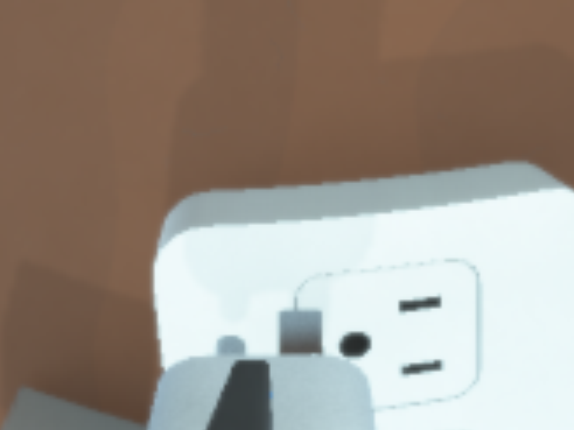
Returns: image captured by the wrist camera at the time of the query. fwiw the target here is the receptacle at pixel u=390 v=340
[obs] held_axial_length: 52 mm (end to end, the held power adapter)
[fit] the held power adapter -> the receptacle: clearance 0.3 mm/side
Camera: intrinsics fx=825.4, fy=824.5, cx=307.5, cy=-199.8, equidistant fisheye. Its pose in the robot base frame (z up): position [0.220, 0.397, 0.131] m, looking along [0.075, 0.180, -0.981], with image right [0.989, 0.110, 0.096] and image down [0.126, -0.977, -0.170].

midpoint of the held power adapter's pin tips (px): [269, 343]
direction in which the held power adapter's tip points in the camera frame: [-0.01, -0.01, 1.00]
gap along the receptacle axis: 4.4 mm
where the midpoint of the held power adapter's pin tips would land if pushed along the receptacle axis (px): [267, 331]
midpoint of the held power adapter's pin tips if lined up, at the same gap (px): [395, 352]
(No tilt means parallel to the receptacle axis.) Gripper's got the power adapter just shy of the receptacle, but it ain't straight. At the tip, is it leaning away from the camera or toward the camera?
Toward
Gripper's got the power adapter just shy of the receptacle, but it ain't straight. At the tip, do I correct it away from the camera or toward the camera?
Away
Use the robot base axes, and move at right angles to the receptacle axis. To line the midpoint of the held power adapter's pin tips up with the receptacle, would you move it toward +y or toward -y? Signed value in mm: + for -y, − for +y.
0.8
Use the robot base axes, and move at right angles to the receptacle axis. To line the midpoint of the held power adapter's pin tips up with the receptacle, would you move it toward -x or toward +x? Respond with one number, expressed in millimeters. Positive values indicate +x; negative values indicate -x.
20.2
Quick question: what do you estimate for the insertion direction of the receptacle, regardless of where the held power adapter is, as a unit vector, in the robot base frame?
[0.00, 0.00, -1.00]
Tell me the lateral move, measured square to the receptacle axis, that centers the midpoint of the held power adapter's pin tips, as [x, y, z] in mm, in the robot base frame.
[20.2, -0.8, 0.0]
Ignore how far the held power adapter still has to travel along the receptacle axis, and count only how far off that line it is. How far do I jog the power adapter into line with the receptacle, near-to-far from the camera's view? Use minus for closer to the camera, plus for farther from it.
+7.5 mm
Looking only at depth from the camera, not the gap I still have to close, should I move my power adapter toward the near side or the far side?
Toward the far side.
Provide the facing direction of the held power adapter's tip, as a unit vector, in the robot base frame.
[0.06, 0.19, -0.98]
